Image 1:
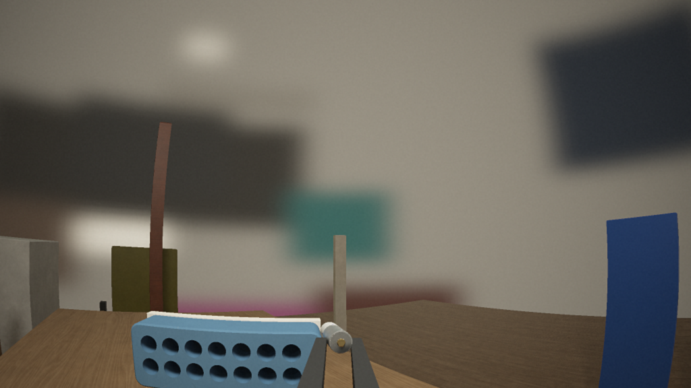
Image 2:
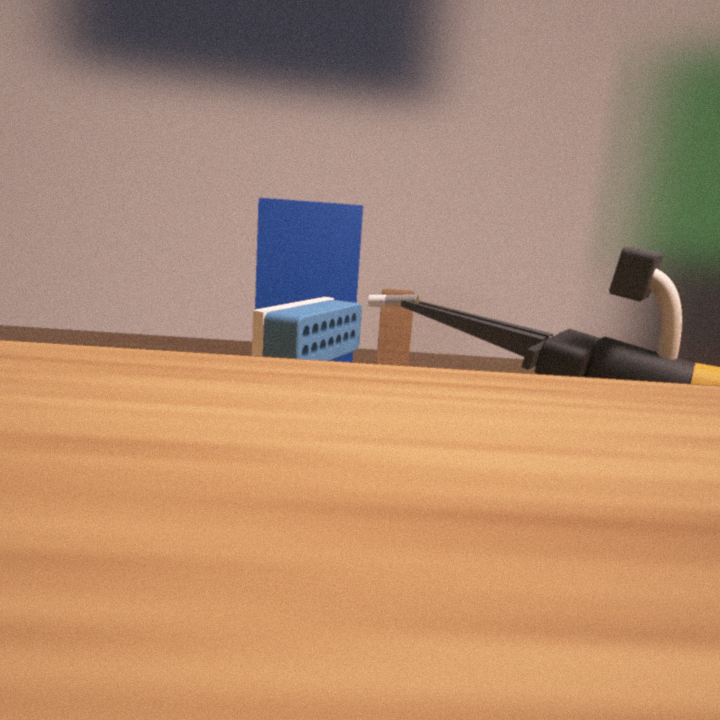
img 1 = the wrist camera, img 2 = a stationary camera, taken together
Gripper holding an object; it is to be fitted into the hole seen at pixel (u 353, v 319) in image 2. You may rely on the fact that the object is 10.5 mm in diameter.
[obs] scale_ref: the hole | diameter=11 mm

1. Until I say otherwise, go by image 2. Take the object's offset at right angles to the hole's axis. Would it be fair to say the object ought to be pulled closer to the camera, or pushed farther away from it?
pulled
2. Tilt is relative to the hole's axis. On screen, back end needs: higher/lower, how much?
Lower, 7°
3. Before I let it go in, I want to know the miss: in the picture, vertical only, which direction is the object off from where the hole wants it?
Up
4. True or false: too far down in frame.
False
